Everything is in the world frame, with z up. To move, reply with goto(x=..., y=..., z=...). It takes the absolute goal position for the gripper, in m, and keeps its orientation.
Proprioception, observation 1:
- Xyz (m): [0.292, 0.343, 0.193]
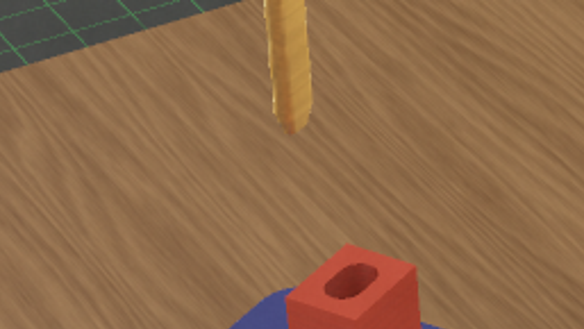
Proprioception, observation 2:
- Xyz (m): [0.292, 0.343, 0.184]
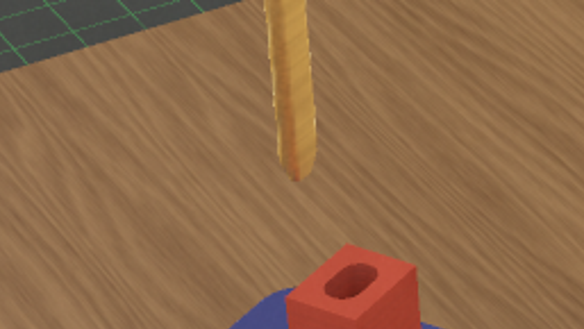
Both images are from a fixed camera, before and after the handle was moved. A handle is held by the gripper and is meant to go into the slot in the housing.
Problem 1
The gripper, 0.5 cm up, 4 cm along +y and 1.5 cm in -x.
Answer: goto(x=0.277, y=0.383, z=0.189)
